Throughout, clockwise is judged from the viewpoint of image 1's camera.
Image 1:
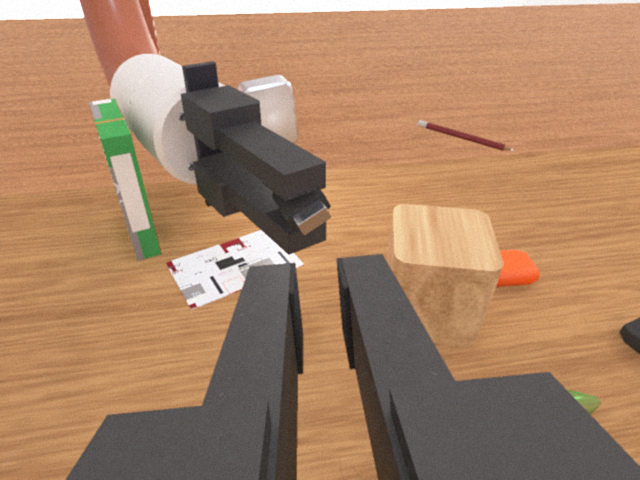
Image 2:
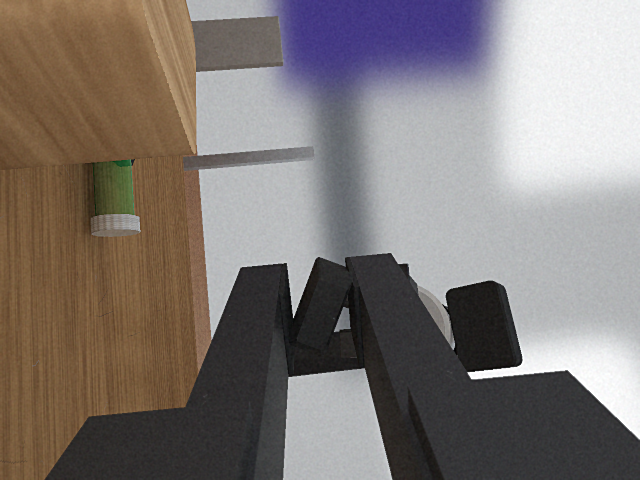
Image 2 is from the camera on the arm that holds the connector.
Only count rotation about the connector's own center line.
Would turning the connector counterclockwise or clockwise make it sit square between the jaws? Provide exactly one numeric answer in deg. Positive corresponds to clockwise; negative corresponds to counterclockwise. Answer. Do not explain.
25.9
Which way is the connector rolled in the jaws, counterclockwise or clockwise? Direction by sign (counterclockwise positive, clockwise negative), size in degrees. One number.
25.9
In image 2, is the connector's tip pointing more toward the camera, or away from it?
Away
